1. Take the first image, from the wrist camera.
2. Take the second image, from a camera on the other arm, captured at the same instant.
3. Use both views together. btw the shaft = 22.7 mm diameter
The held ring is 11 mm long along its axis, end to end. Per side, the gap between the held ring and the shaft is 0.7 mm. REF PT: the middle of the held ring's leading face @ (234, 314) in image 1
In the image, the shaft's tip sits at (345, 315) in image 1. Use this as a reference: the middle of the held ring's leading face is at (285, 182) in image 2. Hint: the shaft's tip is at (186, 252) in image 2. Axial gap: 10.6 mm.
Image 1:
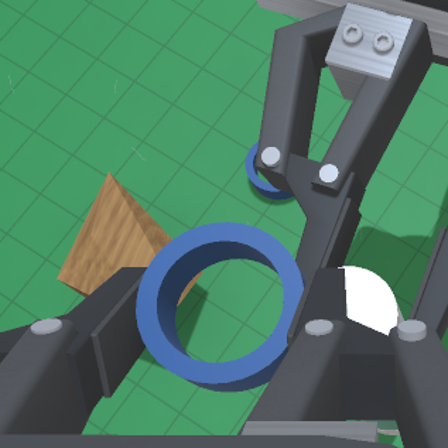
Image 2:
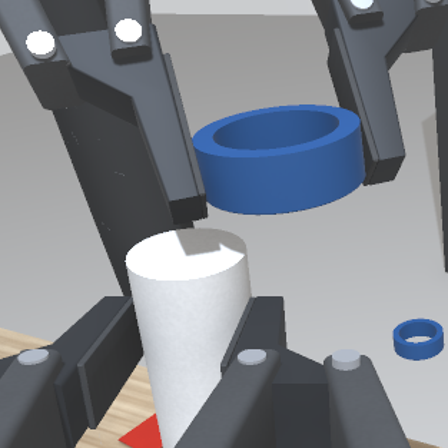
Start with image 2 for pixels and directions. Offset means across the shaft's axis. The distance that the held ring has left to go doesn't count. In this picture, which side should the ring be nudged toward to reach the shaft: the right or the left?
It should be nudged toward the left.
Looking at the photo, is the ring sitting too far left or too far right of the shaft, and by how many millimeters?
Too far right, 20.2 mm
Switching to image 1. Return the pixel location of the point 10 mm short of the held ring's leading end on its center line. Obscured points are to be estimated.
(221, 301)
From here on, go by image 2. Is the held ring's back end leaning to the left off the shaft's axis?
yes
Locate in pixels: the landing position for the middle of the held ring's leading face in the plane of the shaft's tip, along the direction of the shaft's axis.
(289, 231)
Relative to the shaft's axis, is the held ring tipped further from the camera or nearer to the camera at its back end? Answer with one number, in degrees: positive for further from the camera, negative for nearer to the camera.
1
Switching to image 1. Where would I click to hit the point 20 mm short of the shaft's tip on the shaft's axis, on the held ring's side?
(326, 286)
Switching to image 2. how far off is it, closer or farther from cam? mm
farther, 5.0 mm
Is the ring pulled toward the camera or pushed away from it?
pushed
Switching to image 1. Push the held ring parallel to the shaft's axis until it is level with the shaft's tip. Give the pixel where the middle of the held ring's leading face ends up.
(250, 328)
